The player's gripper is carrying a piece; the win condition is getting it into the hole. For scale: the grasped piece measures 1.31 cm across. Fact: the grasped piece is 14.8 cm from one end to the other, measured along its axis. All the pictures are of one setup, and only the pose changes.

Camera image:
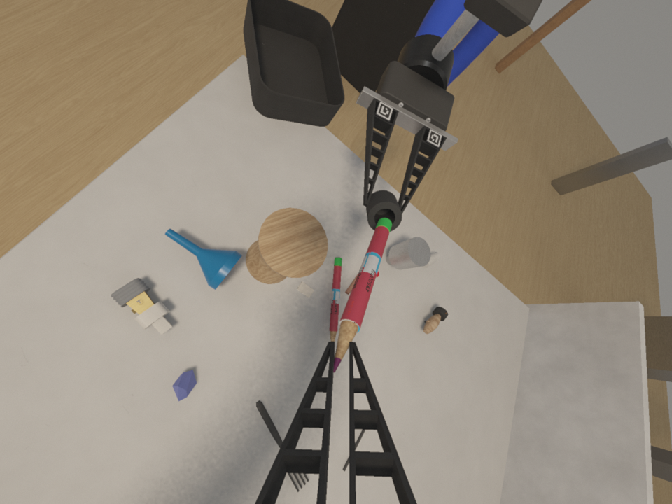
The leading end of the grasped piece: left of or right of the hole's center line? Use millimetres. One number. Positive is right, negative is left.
-1.0

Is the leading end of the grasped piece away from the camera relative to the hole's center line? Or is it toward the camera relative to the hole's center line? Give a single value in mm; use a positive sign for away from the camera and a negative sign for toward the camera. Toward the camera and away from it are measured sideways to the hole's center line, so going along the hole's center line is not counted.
3.2

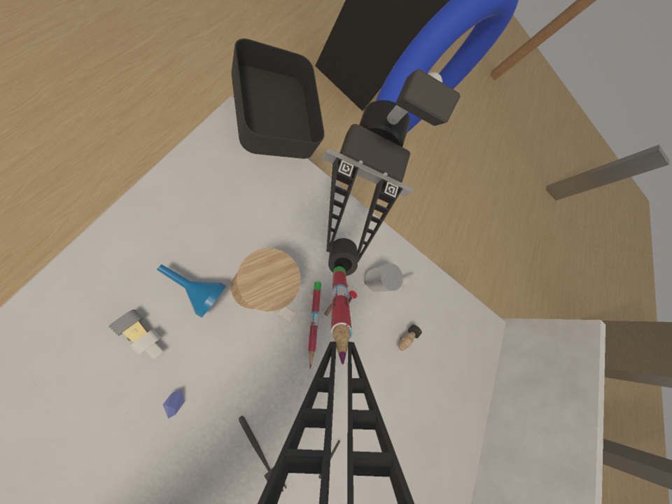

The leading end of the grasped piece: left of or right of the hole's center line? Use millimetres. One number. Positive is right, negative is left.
-3.6

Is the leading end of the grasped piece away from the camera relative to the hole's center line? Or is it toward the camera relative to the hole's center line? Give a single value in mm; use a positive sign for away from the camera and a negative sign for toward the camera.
0.4

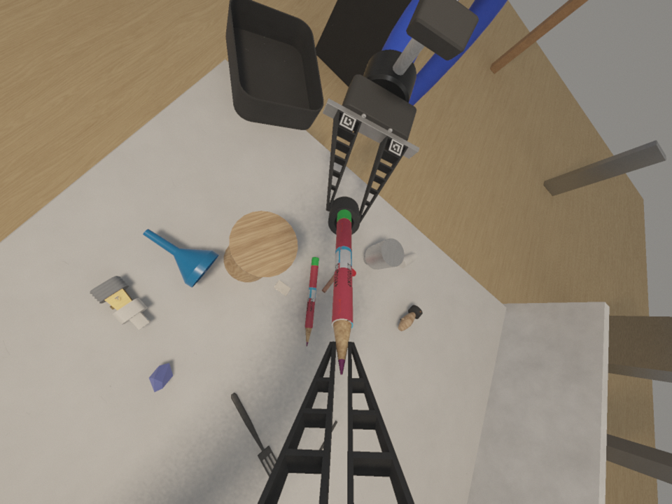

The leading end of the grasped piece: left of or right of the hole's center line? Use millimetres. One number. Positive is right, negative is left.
0.1

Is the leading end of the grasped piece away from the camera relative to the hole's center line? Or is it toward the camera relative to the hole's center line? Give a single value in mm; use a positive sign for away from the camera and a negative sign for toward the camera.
-14.8

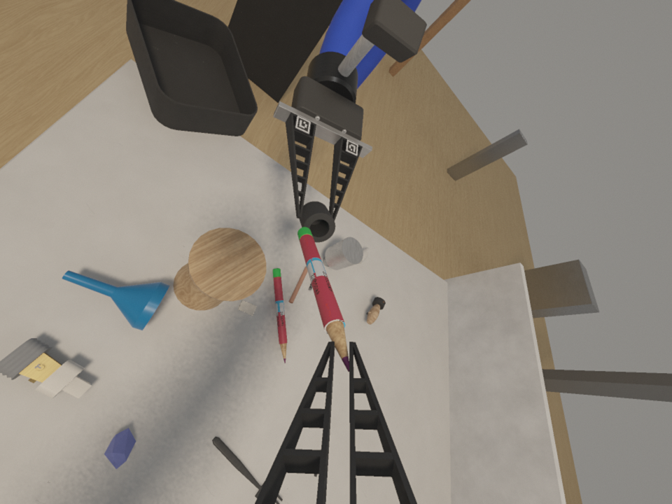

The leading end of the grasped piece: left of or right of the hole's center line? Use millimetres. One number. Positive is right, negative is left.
-15.6

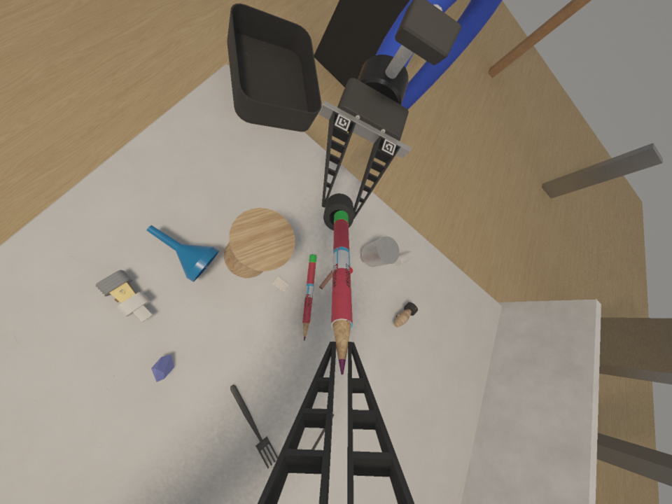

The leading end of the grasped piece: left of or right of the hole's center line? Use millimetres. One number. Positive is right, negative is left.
2.5

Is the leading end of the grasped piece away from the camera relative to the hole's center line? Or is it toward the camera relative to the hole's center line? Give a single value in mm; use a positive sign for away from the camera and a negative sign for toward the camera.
-15.8

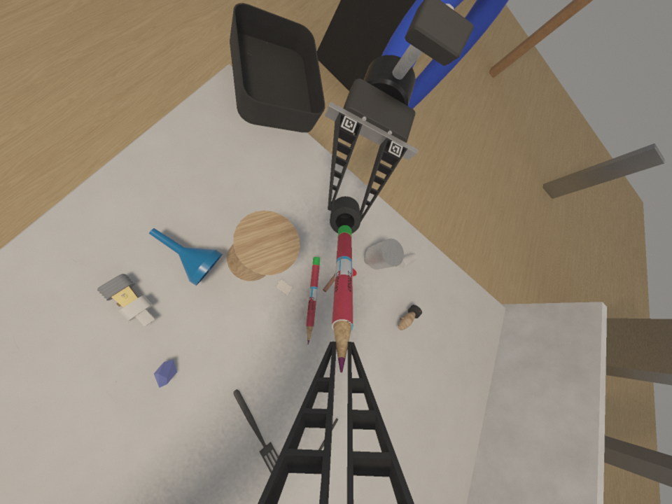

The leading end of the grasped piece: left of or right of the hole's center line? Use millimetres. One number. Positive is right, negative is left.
0.0

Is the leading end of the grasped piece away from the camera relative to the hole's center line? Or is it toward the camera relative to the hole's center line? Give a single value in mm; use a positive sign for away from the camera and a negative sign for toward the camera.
0.0
